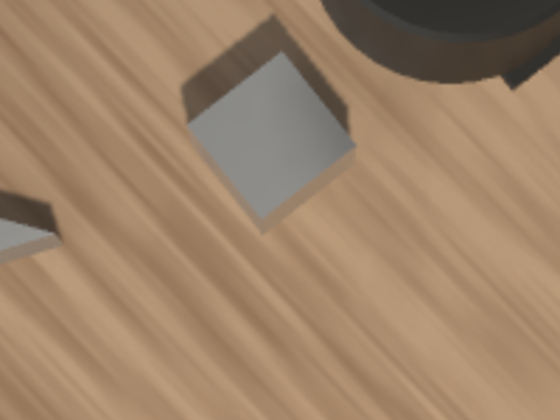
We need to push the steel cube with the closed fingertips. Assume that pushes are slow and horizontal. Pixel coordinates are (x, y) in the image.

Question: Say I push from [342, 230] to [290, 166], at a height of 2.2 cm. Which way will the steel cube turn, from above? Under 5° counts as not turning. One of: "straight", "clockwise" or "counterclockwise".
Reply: straight
